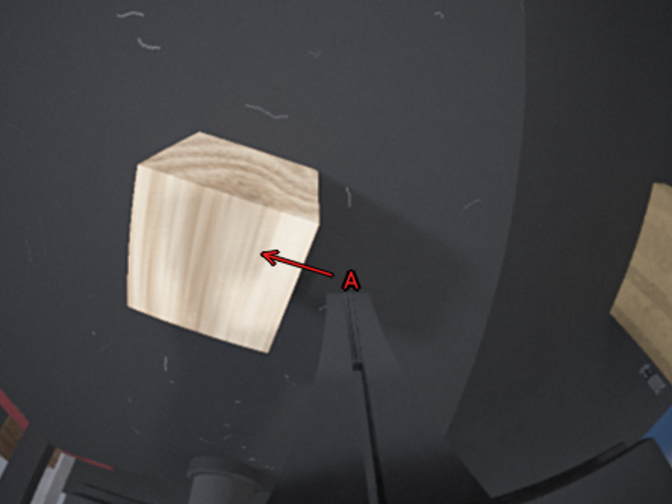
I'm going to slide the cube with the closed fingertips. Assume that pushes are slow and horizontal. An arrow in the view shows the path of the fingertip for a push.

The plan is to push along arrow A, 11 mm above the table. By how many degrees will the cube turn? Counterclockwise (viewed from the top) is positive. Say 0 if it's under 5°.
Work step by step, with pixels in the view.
The push goes from (331, 275) to (263, 254).
In the view, it goes mostly left.
The center of mass is at (226, 233). Projected to the push's height, it's at (236, 215).
The push's line passes below the center of mass.
Pushing left, below the center of mass, turns it clockwise.
Answer: -22
